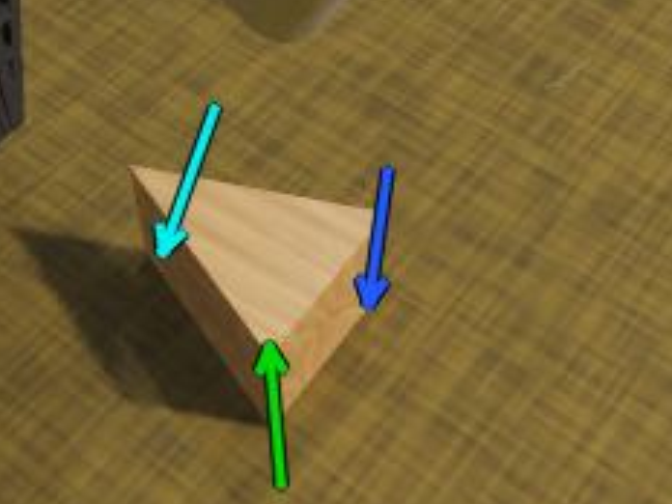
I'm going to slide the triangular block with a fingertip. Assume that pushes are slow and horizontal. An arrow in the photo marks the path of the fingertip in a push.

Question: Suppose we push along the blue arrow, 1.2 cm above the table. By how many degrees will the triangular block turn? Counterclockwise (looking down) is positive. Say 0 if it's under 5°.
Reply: -38
